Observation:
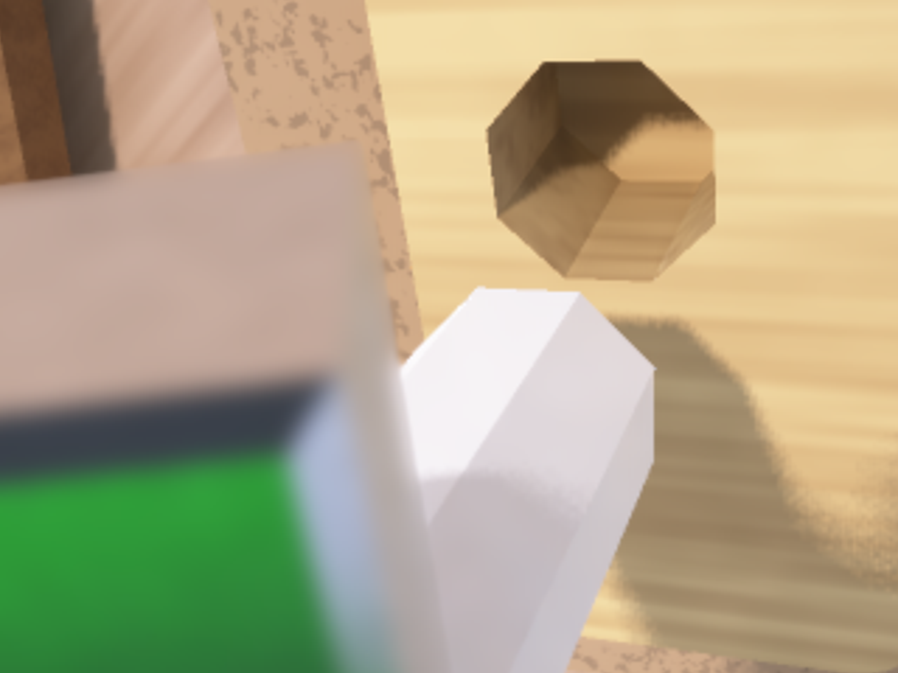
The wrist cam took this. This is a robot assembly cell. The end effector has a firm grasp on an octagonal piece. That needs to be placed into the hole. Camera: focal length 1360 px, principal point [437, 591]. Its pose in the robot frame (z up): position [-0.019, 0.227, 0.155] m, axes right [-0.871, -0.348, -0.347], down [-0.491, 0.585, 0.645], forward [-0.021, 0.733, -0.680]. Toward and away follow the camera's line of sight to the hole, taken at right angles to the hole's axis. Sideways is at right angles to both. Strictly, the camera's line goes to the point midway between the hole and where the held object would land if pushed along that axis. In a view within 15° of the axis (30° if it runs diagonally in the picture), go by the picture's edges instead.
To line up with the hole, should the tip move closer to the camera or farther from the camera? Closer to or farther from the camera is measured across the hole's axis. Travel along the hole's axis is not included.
closer
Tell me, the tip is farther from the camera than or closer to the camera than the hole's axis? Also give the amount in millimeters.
farther, 10 mm
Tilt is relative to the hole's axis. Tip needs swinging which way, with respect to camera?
Toward the camera.
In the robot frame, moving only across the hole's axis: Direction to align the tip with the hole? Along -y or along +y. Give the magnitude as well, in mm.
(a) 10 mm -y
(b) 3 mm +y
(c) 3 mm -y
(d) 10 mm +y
a
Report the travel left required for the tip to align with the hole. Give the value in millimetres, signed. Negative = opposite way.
5
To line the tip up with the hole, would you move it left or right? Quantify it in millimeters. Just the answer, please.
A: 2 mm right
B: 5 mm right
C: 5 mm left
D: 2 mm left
C
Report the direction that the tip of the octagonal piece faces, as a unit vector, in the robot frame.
[-0.03, 0.16, -0.99]
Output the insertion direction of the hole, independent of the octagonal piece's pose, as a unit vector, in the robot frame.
[0.00, 0.00, -1.00]
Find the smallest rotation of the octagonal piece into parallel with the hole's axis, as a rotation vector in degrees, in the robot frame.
[-9, -2, 0]
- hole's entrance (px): [599, 176]
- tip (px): [533, 406]
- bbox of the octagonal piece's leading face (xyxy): [415, 288, 654, 515]
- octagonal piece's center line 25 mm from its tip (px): [448, 544]
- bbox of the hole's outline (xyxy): [487, 60, 715, 281]
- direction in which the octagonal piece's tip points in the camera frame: [0.32, -0.53, 0.79]
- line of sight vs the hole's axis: 29 degrees
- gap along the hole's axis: 24 mm
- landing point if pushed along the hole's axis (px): [602, 278]
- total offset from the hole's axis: 11 mm
